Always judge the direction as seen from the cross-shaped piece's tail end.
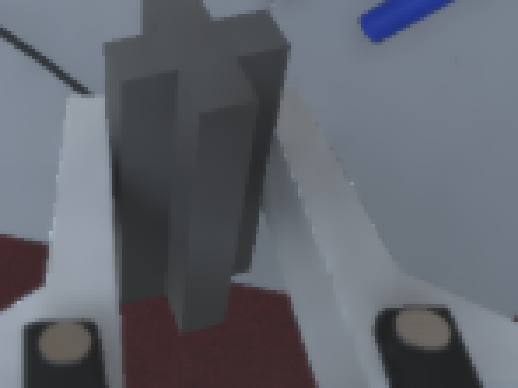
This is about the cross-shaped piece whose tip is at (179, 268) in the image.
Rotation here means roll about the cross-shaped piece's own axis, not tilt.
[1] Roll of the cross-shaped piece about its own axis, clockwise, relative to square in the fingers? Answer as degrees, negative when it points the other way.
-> -14
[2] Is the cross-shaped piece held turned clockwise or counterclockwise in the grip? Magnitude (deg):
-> 14° counterclockwise
